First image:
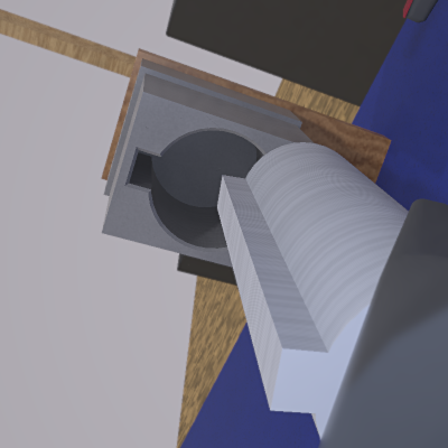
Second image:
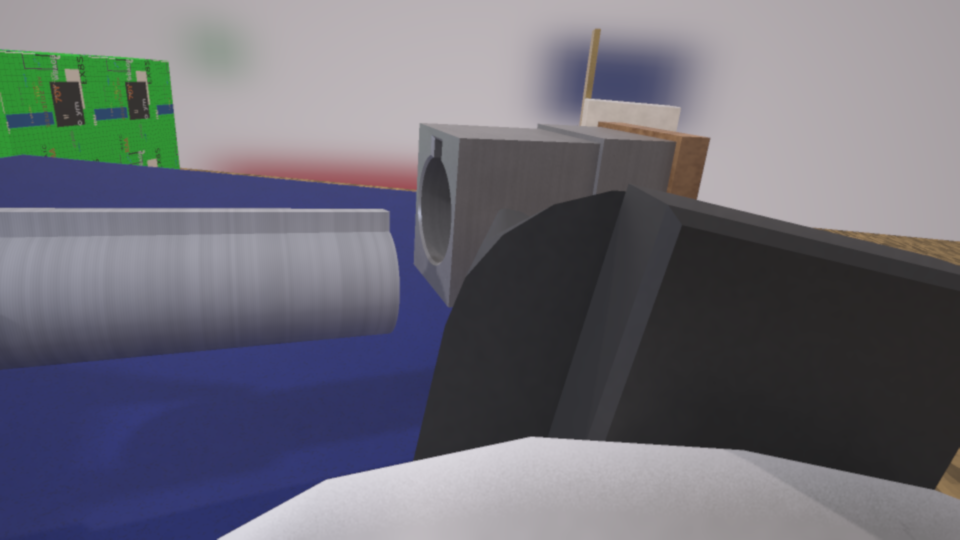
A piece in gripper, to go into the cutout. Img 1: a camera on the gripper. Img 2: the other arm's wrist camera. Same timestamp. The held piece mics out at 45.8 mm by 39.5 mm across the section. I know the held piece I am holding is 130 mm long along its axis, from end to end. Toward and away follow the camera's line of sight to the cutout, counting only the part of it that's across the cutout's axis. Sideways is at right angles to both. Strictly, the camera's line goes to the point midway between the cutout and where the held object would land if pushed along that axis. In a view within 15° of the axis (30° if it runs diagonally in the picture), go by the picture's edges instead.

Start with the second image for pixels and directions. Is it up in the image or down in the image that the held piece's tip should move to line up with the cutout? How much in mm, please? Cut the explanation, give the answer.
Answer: 26 mm up
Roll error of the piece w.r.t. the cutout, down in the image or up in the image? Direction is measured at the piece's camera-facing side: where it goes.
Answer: up
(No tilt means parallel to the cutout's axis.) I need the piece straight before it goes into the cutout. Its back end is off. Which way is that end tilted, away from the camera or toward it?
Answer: Toward the camera.
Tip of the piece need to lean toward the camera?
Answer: Yes
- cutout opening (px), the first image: (215, 191)
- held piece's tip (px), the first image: (302, 204)
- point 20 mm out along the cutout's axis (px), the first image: (219, 207)
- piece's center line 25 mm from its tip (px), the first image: (316, 224)
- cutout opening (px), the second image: (433, 210)
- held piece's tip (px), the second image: (385, 280)
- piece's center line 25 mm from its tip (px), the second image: (315, 284)
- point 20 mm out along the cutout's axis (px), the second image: (381, 211)
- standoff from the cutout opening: 20 mm
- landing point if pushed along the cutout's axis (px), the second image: (436, 277)
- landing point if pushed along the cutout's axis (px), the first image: (292, 188)
